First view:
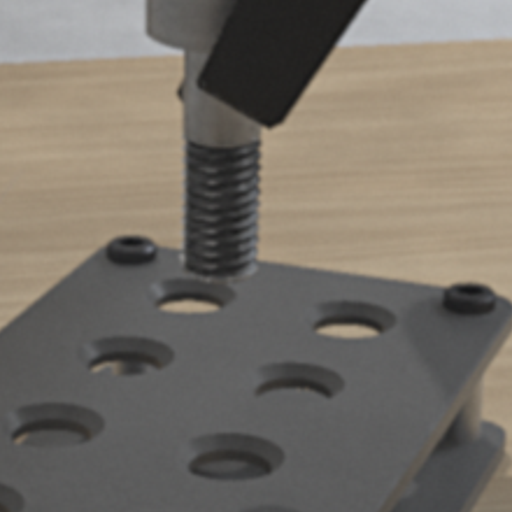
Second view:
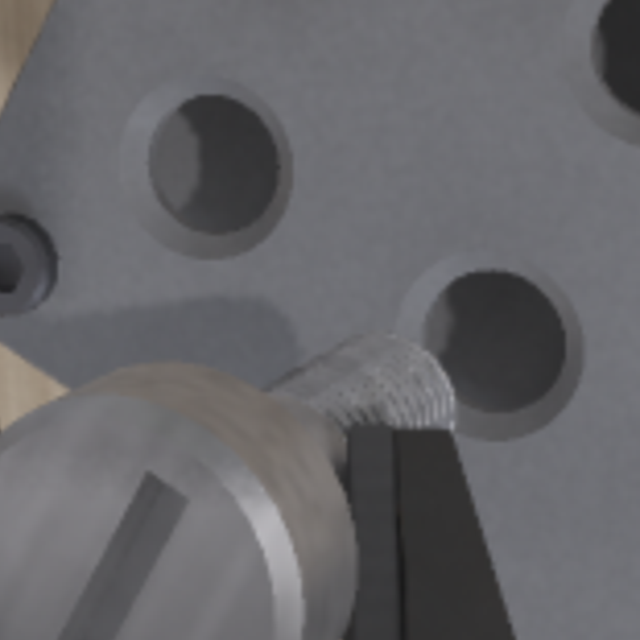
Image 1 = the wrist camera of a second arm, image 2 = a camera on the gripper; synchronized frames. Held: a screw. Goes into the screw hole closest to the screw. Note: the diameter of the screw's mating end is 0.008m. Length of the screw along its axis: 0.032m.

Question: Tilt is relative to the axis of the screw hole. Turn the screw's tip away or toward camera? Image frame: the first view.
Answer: toward
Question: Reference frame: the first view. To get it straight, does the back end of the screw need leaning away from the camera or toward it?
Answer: Away from the camera
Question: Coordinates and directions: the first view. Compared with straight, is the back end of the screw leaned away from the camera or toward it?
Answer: Toward the camera
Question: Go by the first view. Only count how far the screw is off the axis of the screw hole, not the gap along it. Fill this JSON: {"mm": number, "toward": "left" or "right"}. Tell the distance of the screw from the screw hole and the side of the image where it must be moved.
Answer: {"mm": 1, "toward": "right"}
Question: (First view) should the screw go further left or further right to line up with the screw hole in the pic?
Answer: further right
